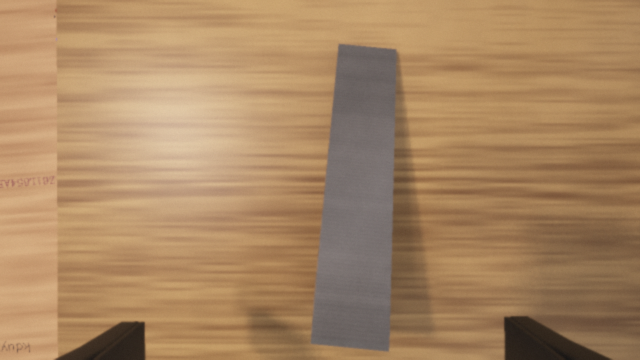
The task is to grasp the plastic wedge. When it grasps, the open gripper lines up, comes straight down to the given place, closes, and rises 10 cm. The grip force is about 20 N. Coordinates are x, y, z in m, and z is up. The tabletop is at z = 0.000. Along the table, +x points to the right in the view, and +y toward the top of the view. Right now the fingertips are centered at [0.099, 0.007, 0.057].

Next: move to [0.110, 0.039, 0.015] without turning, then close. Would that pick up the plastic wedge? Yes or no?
Yes

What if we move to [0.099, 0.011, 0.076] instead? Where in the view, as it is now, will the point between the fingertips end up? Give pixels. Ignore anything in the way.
[324, 359]
